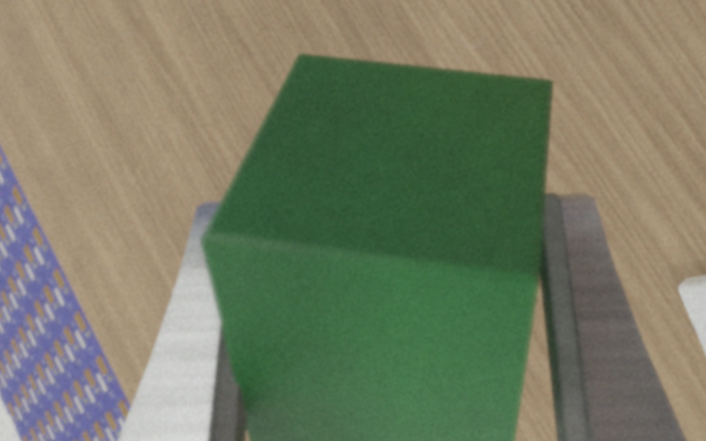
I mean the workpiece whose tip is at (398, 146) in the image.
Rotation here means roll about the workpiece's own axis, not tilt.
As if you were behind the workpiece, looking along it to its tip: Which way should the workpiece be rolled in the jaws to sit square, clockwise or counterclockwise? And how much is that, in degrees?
Clockwise, 12 degrees
